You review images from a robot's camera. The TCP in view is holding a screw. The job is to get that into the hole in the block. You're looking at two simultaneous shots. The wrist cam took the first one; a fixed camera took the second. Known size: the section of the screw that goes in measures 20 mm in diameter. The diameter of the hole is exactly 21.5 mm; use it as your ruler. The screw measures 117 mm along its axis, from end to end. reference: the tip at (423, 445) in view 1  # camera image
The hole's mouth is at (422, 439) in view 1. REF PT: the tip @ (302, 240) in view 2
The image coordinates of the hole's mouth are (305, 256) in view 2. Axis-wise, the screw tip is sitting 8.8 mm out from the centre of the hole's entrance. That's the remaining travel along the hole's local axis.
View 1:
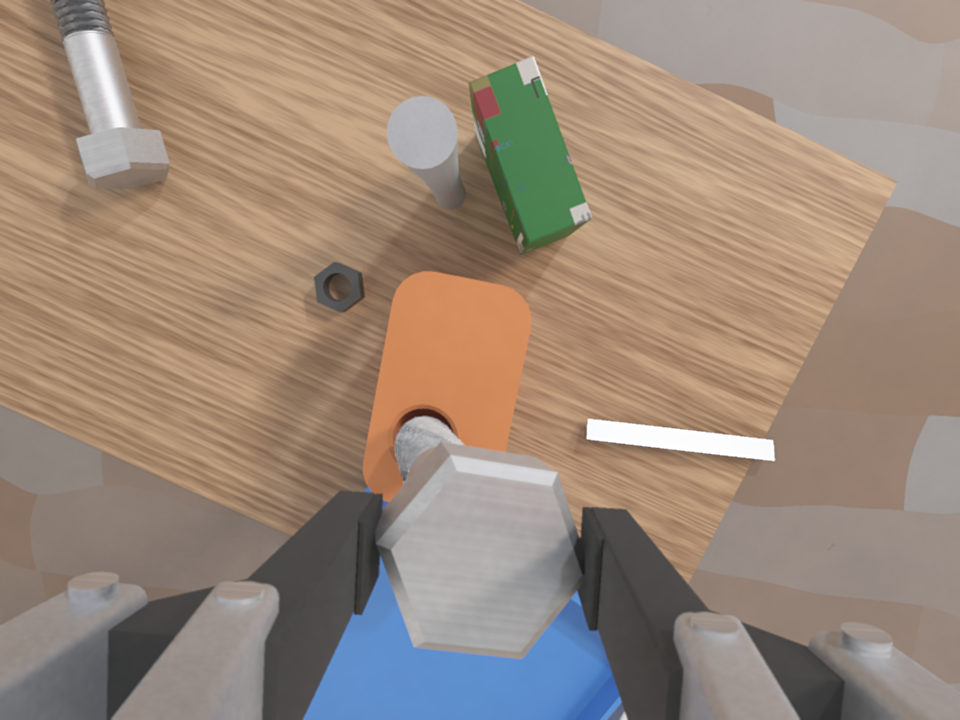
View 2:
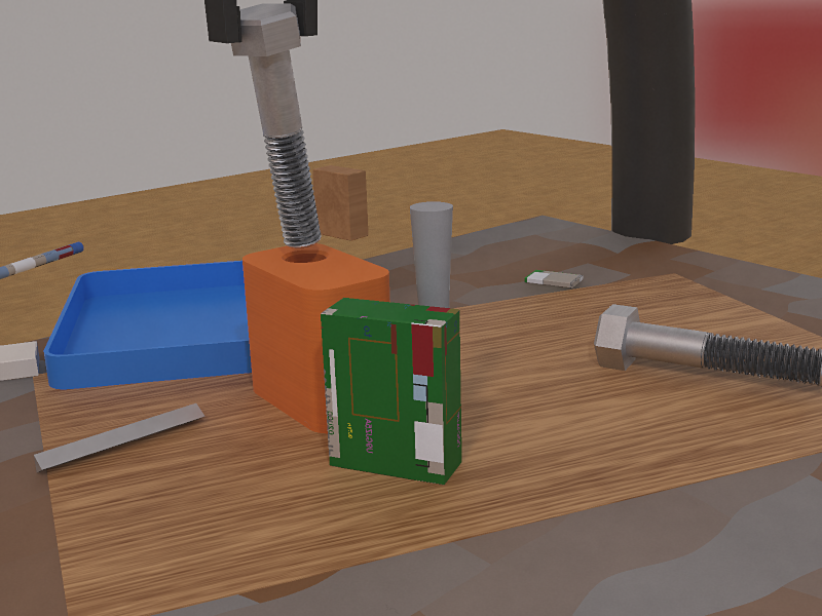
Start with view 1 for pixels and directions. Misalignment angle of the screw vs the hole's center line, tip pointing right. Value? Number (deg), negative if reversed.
-11
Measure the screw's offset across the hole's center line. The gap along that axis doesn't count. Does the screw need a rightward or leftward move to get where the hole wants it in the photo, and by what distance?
Leftward, 1 mm
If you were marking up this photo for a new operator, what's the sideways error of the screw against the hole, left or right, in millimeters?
Right, 1 mm
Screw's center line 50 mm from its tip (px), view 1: (440, 475)
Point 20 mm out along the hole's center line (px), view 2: (303, 218)
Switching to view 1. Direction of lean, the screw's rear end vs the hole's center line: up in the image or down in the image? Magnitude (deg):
Up, 4°
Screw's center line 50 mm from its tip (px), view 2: (286, 149)
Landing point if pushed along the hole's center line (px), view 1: (426, 439)
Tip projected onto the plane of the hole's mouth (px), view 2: (303, 256)
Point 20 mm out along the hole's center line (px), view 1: (415, 453)
